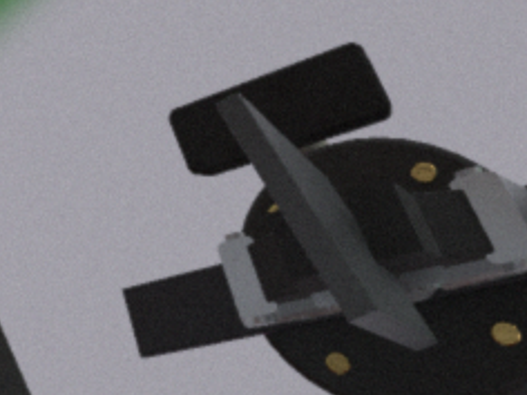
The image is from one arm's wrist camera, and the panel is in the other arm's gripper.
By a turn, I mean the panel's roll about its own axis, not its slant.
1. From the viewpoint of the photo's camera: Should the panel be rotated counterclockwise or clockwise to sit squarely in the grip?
Clockwise
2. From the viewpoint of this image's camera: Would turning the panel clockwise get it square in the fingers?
Yes
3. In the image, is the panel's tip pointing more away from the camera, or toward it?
Toward
